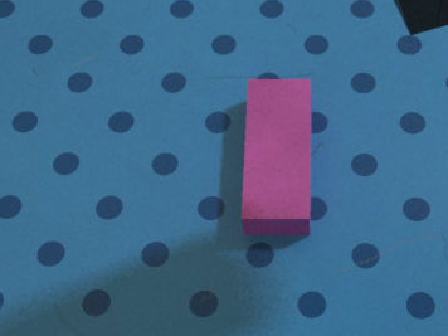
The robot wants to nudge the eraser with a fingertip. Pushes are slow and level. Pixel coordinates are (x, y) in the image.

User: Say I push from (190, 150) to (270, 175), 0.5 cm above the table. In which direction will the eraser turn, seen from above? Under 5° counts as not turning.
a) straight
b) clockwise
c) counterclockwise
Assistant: c
